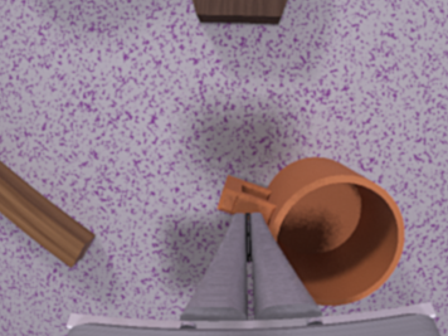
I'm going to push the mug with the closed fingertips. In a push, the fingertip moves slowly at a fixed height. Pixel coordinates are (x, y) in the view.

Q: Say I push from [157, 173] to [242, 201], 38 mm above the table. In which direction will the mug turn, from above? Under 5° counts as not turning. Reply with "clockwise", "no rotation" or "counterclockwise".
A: no rotation
